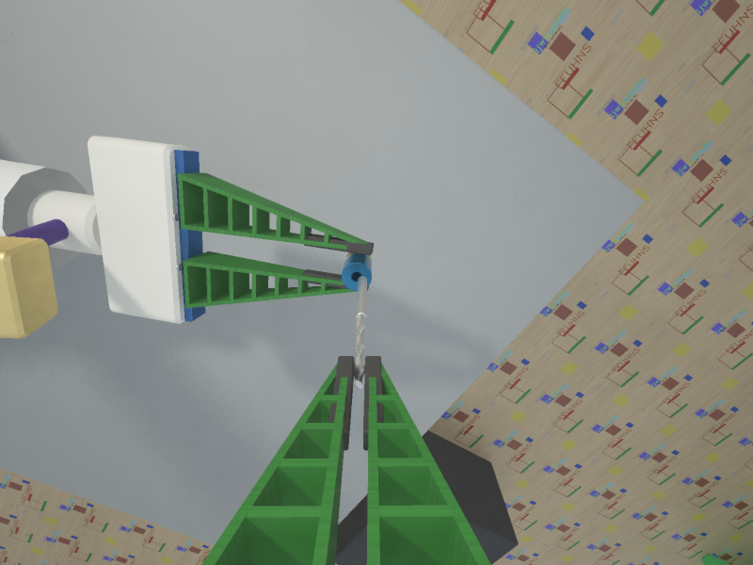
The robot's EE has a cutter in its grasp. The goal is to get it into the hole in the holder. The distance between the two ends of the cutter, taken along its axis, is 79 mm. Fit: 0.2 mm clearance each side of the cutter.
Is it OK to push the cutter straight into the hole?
Not yet. Swing the cutter's rear end 14 degrees towards the camera, pivoting on its leading end. Shift the cutter 3.7 mm left and 0.8 mm towards the camera. Then push it straight in.

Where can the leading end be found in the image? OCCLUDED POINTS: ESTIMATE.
[362, 279]

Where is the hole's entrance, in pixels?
[356, 277]

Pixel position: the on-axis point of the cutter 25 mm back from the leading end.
[361, 305]

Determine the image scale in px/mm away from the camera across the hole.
1.6

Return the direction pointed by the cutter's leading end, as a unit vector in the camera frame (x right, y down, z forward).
[-0.01, -0.56, 0.83]

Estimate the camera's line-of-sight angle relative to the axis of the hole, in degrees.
20

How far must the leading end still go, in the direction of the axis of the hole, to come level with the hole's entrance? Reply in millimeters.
0.7 mm

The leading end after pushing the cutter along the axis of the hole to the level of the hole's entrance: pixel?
[362, 279]

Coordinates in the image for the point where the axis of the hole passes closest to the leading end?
[356, 277]
